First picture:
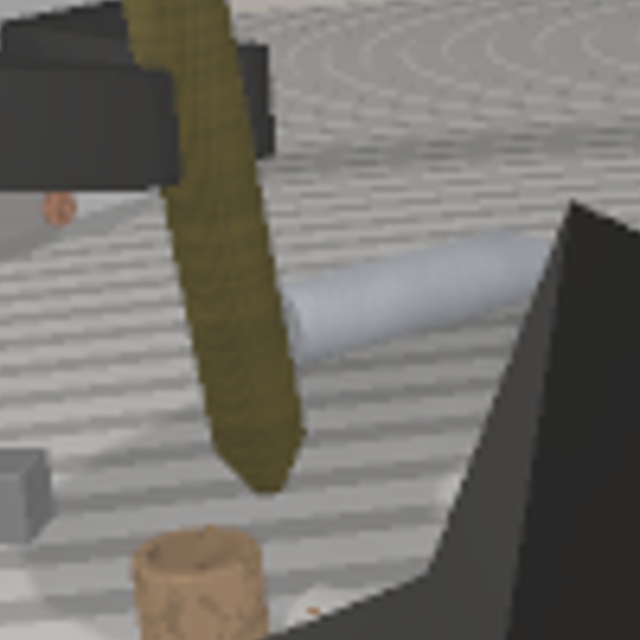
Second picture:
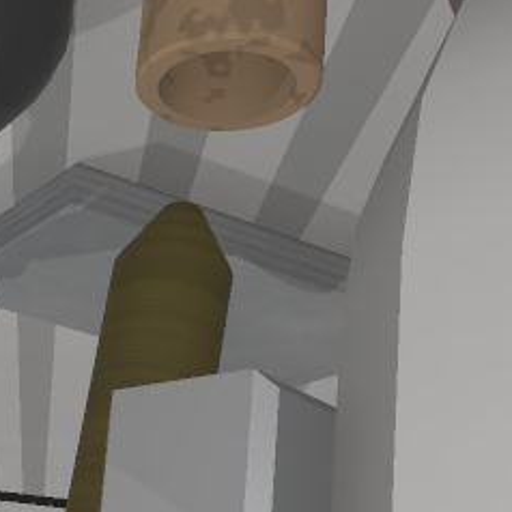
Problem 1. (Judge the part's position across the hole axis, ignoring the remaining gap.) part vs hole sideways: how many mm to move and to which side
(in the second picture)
2.9 mm, right
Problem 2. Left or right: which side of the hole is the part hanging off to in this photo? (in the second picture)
left
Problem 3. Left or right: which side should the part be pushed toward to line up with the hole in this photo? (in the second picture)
right
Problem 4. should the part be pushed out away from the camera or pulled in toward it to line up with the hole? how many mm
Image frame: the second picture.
pulled in toward the camera, 9.4 mm
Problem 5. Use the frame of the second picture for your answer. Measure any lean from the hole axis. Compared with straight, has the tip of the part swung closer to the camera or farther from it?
farther
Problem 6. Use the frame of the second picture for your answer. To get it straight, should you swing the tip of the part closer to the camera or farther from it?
closer
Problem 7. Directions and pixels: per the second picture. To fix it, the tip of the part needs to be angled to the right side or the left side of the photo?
It needs to be angled to the left side.
